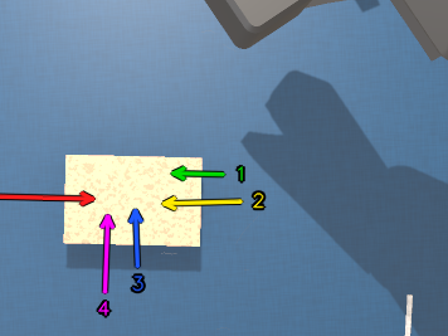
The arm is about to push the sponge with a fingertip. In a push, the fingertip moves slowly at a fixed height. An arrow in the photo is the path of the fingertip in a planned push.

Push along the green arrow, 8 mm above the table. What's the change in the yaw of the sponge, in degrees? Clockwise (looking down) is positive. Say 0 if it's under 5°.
-10
